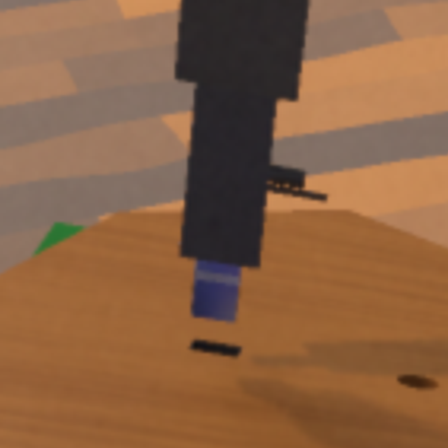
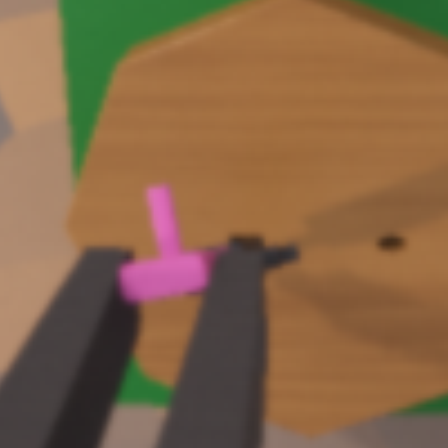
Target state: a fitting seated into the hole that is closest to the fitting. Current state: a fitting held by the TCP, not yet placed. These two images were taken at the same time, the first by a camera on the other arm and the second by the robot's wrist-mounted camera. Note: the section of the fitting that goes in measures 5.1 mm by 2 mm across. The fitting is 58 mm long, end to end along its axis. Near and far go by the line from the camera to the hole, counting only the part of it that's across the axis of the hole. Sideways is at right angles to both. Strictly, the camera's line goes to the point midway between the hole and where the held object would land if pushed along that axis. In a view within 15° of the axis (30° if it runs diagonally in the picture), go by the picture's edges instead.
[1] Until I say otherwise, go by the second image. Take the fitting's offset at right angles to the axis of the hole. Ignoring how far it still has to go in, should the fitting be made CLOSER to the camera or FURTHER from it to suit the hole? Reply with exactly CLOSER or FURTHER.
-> CLOSER
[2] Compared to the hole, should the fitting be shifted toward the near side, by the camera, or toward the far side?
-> Toward the near side, 1.5 mm.
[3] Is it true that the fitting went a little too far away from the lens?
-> Yes
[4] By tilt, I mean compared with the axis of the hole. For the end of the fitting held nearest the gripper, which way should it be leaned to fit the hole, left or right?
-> right
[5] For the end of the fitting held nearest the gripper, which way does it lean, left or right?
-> left
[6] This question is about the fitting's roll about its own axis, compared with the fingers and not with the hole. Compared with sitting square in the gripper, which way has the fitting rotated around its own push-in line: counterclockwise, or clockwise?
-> It has rotated counterclockwise, by 12 degrees.
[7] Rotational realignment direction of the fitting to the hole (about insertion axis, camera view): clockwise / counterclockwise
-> clockwise
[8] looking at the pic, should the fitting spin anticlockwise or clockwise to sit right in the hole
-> clockwise
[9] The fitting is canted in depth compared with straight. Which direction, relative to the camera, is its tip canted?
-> Away from the camera
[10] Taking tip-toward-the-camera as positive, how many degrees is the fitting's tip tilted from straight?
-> -23 degrees
